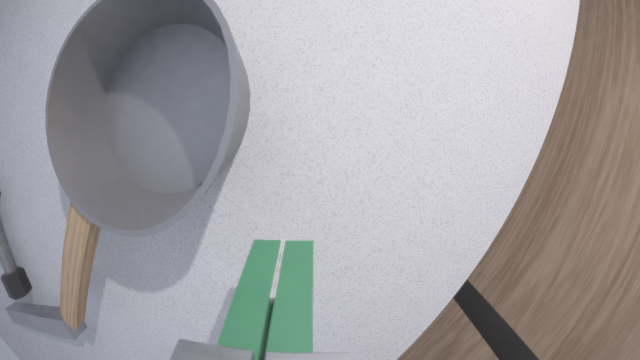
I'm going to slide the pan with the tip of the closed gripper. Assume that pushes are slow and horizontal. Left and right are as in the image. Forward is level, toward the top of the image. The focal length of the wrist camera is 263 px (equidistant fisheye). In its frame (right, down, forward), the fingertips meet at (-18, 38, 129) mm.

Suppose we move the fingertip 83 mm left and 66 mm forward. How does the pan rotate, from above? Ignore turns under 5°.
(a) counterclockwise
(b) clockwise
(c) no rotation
c

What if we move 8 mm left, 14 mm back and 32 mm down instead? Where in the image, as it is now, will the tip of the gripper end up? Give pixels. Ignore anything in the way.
(279, 251)

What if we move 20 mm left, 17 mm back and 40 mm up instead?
(230, 329)

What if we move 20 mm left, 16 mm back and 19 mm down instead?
(256, 264)
